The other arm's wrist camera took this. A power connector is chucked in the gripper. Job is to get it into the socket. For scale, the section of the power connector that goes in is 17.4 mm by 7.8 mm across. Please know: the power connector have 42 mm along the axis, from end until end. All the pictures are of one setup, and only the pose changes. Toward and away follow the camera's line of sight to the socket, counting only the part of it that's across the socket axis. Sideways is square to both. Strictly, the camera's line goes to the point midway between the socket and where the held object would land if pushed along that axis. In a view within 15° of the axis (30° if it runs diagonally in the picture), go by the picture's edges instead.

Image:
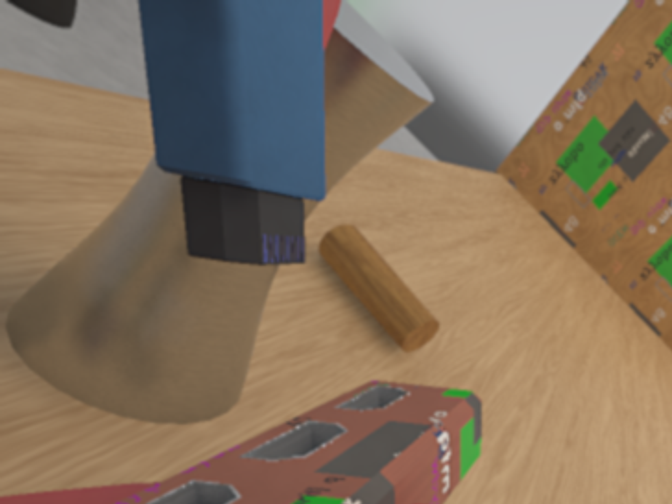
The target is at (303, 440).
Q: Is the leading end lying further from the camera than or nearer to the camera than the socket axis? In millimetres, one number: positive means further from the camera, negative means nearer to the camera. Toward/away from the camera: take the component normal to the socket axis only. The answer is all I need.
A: -1.8

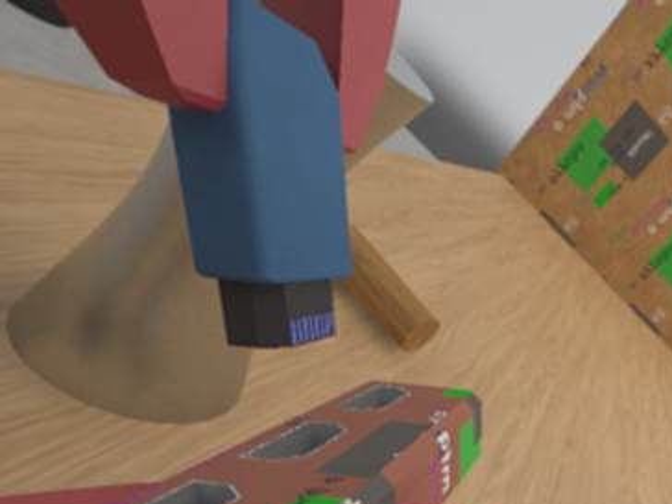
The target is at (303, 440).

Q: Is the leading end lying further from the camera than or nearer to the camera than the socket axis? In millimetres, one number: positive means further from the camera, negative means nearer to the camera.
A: 0.0

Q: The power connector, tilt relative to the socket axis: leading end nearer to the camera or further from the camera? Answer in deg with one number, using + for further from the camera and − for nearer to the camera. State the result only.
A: 0

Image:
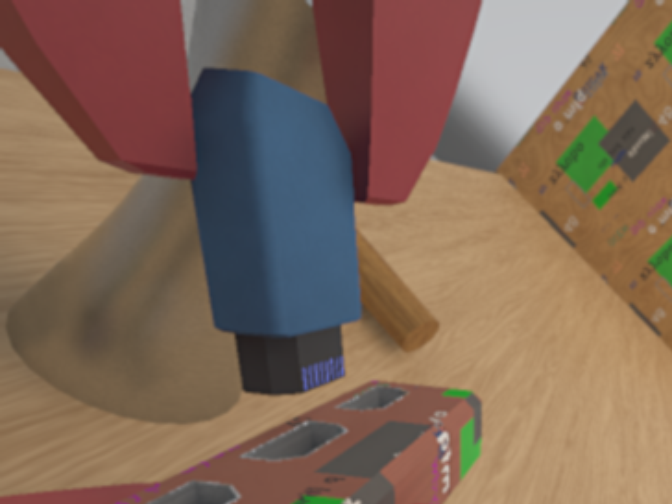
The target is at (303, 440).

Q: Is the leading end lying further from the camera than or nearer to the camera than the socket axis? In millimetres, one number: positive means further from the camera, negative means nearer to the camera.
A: +1.5

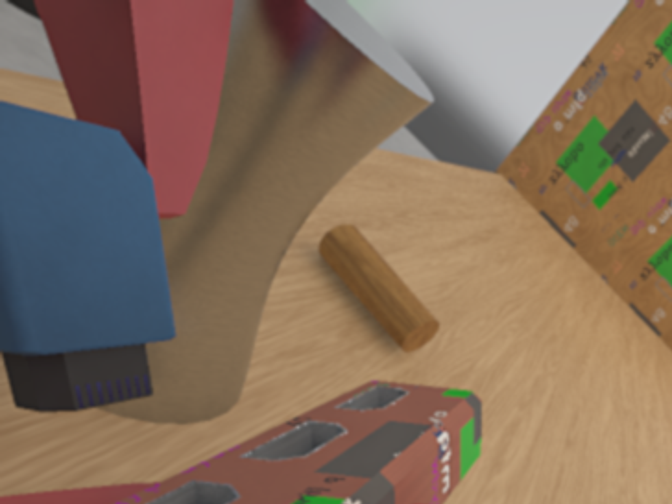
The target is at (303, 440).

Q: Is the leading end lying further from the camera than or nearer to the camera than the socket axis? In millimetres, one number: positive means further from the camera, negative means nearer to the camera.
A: +21.4

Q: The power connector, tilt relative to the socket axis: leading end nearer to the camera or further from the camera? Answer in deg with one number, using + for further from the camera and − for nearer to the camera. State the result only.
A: -1

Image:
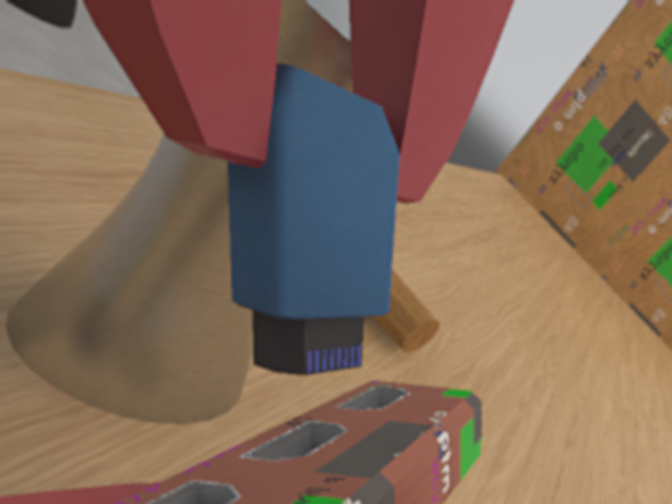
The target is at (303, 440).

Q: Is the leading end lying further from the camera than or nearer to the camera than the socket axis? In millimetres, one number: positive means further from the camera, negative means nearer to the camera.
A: +4.4

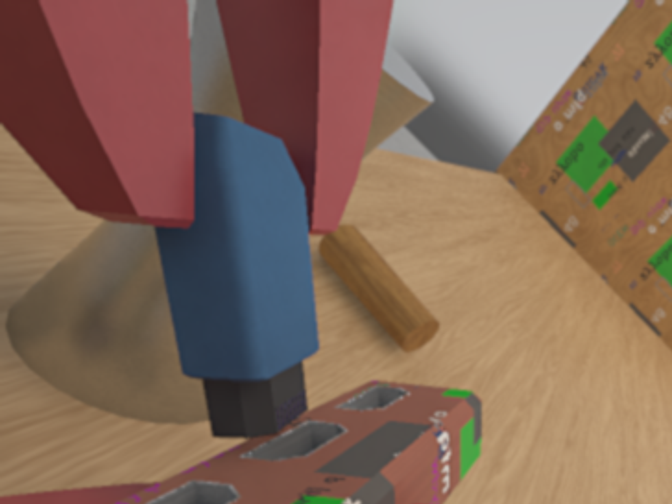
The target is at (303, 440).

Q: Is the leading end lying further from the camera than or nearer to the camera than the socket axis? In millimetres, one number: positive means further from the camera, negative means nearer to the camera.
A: -0.1

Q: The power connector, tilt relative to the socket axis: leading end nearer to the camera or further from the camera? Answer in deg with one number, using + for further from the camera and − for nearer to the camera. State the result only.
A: 0

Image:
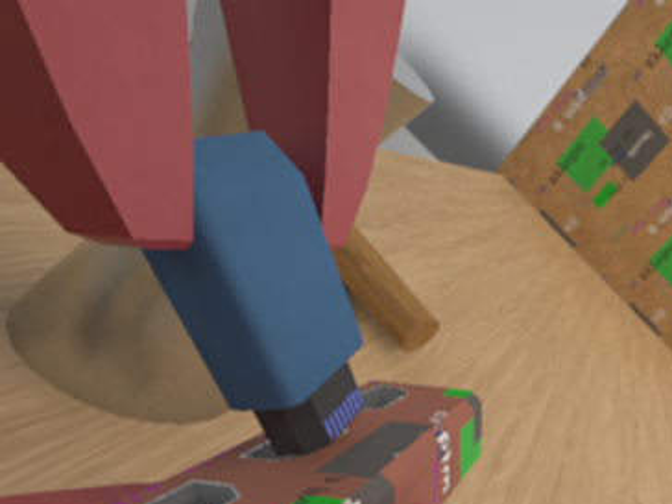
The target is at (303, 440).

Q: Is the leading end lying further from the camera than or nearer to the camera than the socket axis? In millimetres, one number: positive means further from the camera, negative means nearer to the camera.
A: -2.4

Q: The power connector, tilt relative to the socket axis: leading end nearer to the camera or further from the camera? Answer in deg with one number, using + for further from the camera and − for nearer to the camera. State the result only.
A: +7

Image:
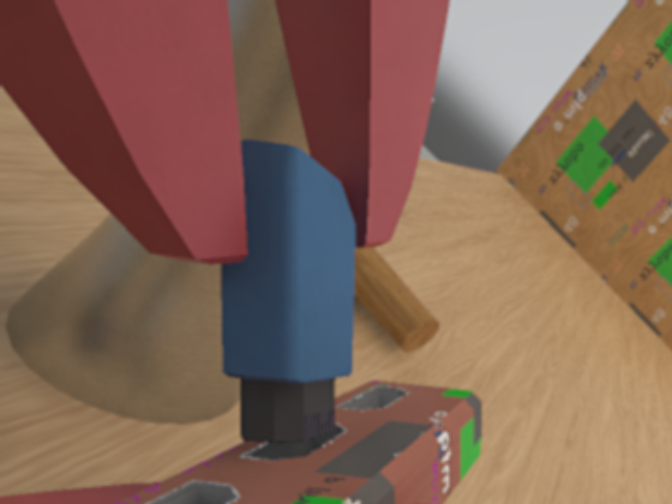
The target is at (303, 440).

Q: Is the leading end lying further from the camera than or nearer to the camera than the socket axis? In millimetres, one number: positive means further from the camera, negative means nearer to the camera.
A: -1.4

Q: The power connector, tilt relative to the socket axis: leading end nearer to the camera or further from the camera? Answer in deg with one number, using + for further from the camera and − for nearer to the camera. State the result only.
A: -9
